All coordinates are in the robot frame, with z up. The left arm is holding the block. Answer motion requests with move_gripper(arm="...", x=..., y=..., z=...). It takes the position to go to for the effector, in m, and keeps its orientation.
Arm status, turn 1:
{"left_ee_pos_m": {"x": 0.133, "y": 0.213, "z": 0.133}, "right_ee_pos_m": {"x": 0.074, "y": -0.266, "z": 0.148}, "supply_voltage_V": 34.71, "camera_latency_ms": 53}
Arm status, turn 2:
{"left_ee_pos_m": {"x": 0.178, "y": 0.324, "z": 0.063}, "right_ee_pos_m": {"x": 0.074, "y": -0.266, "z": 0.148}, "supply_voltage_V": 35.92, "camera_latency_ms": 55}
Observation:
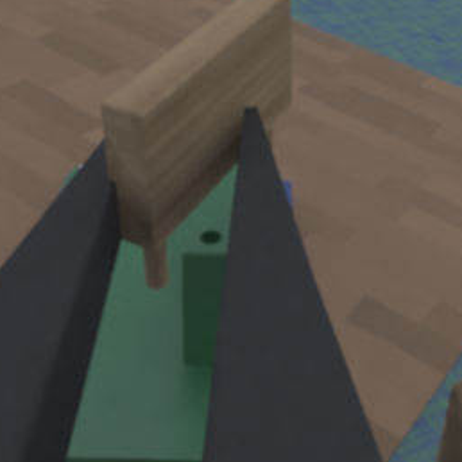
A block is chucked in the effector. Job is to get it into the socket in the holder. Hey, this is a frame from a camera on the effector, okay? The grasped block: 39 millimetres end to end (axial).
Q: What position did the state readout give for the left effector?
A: {"x": 0.178, "y": 0.324, "z": 0.063}
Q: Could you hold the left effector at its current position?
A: move_gripper(arm="left", x=0.178, y=0.324, z=0.063)
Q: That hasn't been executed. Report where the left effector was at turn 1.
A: {"x": 0.133, "y": 0.213, "z": 0.133}
